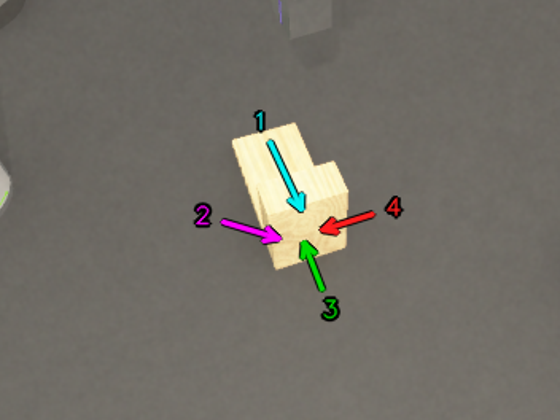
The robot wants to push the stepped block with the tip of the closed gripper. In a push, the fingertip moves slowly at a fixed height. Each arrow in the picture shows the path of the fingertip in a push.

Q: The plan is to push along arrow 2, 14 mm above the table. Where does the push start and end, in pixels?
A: From (223, 222) to (278, 238)

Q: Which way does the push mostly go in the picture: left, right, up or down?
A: right

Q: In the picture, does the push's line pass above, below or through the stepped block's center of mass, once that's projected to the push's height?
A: Below it

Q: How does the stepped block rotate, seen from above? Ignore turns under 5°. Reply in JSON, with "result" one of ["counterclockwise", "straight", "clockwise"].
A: {"result": "counterclockwise"}
